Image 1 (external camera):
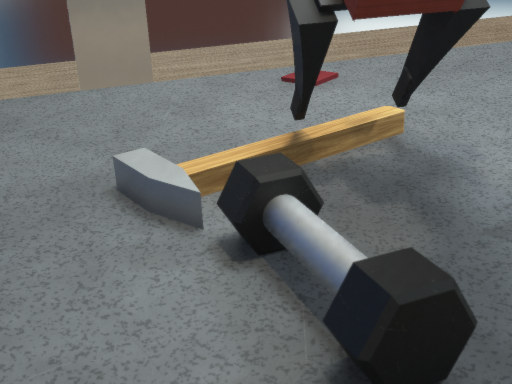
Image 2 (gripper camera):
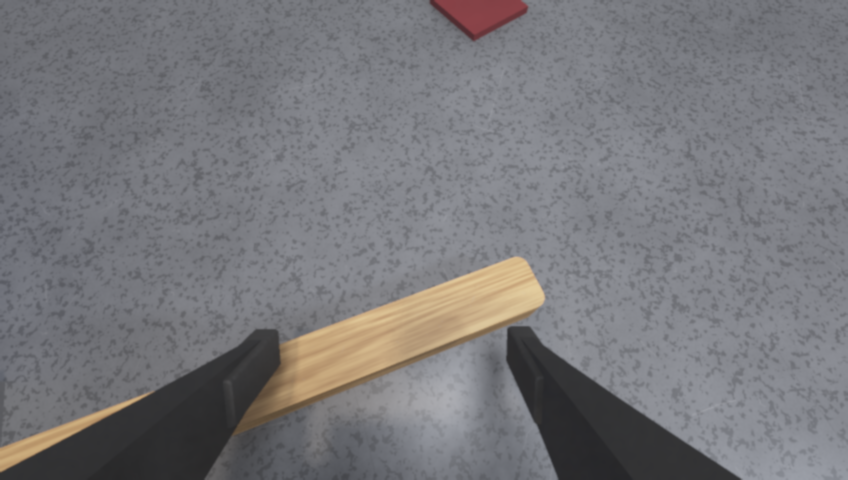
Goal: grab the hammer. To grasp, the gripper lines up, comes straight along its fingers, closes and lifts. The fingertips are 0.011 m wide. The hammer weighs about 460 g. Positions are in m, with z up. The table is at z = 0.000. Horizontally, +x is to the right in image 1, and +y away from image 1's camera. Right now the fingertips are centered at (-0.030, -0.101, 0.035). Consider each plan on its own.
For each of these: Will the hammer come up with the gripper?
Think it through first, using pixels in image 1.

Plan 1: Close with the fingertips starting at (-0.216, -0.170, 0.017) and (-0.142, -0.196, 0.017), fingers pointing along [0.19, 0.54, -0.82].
Open fingertips: (103, 168) and (203, 177)
Their height above the table: 0.017 m
Way in: clear.
The fingers overlap it by 0.014 m from their tips.
They meet a corner or a slope.
That's too steep for friction to hold.
Answer: No

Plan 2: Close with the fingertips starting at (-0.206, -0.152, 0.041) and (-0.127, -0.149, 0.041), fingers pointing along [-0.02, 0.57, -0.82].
Open fingertips: (118, 128) and (226, 122)
Their height above the table: 0.041 m
Way in: clear.
Between the pads: nothing. They close 0.022 m to the side of it.
Answer: No
